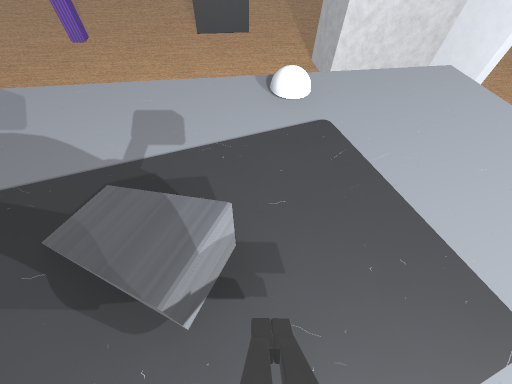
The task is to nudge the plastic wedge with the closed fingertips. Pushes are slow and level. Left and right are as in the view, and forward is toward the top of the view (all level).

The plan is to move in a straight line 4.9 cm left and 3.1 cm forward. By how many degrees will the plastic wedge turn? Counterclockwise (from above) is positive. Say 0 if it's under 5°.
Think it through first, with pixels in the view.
The push goes from (270, 324) to (180, 261).
In the view, it goes mostly left.
The center of mass is at (153, 244).
The push's line passes through the center of mass.
Pushing left, through the center of mass, slides it with almost no turn.
Answer: 0

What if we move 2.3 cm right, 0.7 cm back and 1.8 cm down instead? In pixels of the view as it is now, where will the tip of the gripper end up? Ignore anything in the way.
(312, 346)

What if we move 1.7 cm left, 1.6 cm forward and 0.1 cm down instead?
(235, 290)

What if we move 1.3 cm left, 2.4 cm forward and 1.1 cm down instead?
(244, 281)

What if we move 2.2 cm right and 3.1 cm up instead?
(336, 311)
